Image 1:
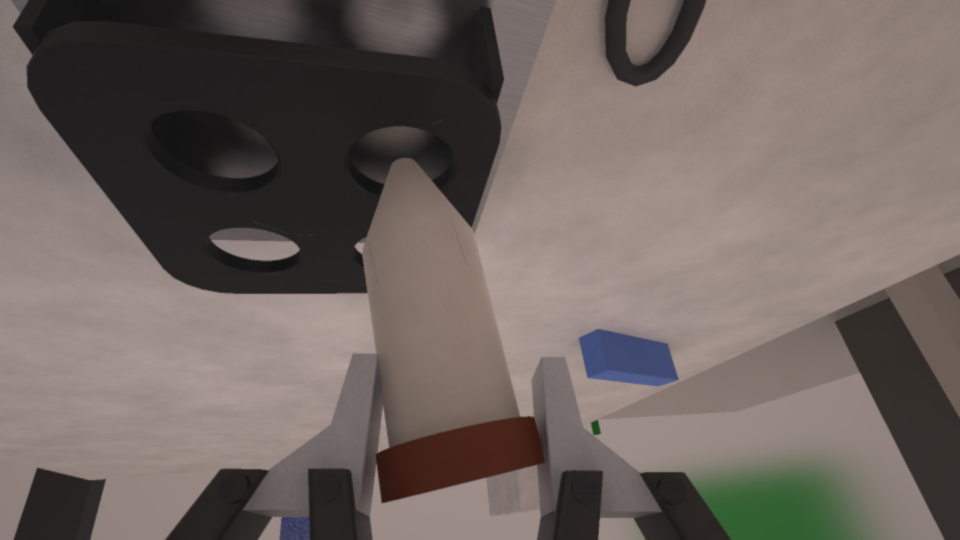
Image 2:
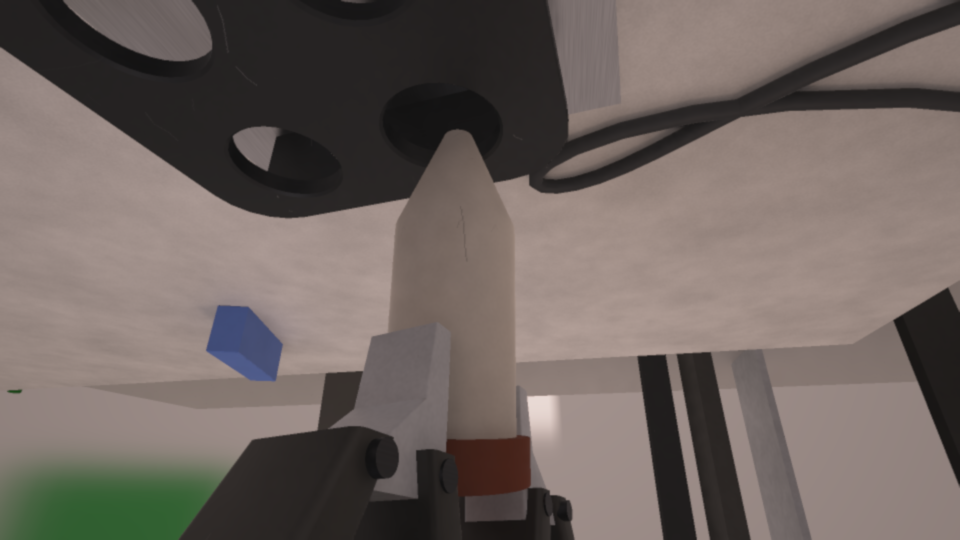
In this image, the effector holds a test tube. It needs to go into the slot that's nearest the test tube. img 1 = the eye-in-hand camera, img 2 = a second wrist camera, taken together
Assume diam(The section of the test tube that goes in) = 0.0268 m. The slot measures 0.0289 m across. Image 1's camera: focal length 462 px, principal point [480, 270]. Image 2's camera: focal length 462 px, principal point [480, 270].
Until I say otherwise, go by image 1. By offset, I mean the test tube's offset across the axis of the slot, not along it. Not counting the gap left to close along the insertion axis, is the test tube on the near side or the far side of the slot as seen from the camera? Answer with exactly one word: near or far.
near
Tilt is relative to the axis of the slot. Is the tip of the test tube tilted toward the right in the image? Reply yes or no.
no
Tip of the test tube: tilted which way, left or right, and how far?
7° to the left
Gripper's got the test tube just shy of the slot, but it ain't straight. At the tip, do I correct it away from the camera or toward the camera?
Away
